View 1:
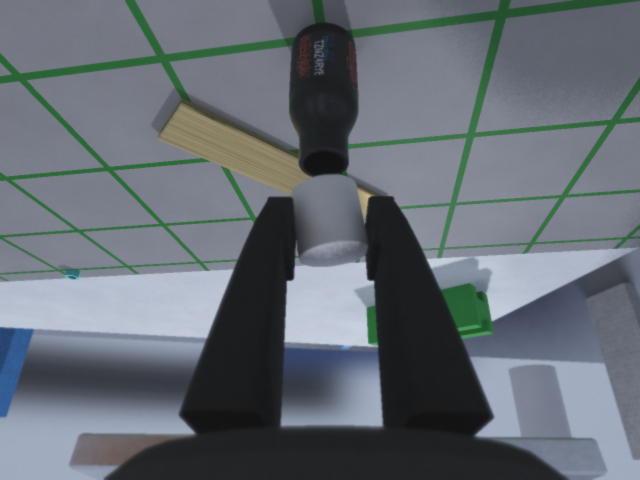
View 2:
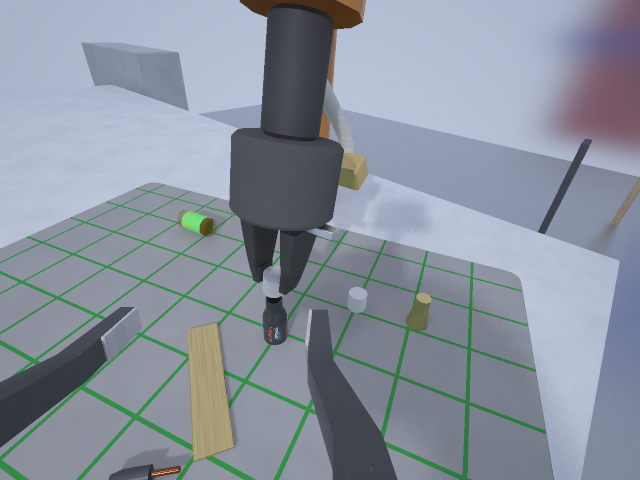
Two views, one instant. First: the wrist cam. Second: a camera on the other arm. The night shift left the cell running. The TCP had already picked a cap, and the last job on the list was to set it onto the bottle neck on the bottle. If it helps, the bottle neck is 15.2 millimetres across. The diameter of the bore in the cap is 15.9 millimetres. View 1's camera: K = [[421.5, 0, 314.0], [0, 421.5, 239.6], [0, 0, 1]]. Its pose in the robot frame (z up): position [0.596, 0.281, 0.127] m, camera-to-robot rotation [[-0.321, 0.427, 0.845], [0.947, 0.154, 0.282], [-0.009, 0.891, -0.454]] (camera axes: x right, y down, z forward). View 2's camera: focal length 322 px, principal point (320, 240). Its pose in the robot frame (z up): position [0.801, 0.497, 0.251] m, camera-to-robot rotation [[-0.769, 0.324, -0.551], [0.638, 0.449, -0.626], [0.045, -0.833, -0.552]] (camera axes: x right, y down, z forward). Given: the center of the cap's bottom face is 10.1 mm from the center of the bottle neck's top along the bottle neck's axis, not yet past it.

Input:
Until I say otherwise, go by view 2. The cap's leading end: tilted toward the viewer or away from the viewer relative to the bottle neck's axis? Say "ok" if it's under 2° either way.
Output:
away

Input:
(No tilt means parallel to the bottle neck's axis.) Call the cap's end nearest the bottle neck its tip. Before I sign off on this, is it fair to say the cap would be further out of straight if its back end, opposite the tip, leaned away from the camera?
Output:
No

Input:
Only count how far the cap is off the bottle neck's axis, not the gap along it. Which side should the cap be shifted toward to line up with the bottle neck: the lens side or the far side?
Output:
the lens side

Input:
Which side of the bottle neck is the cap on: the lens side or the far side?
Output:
the far side

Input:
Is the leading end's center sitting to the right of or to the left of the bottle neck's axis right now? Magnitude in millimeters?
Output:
right, 0.4 mm

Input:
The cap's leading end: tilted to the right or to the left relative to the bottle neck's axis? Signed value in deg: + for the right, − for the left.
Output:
-3

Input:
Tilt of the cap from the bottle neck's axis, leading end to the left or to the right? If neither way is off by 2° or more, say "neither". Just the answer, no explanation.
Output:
left

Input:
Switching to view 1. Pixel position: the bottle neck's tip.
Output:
(323, 164)

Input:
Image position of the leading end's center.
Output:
(323, 191)

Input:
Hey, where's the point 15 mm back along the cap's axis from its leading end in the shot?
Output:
(331, 239)

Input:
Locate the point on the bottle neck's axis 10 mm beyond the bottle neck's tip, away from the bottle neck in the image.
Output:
(323, 192)

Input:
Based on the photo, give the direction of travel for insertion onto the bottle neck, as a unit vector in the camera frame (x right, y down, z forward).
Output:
[0.01, -0.89, 0.45]

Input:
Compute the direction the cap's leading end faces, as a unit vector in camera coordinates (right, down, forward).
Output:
[-0.14, -0.92, 0.37]

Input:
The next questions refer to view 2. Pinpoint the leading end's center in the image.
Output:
(273, 289)

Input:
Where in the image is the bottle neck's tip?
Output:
(273, 298)

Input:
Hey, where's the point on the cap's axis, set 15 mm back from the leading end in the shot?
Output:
(274, 277)

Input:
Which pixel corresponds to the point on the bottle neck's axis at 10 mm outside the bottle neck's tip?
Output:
(273, 289)

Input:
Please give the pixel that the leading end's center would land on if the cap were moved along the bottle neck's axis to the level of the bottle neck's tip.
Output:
(274, 297)

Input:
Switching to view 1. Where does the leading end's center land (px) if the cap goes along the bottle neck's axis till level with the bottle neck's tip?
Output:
(323, 163)

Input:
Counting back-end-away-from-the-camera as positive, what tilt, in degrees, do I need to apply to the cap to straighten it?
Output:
-5 degrees

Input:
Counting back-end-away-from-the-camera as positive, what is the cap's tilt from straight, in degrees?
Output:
5 degrees
